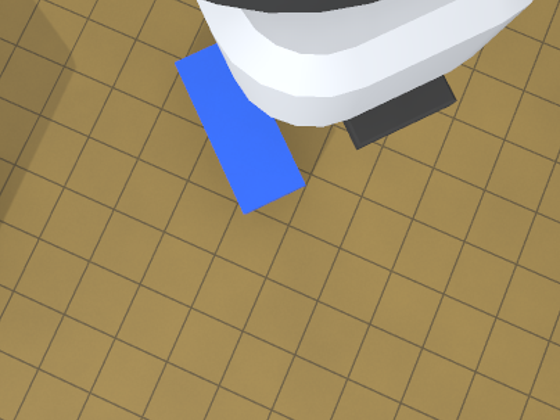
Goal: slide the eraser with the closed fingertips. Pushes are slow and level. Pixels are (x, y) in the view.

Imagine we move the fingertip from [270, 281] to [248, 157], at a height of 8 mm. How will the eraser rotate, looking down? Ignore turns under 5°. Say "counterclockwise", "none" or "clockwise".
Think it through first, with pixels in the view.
In the view, it goes mostly up.
The center of mass is at [240, 125].
The push's line passes through the center of mass.
Pushing up, through the center of mass, slides it with almost no turn.
Answer: none
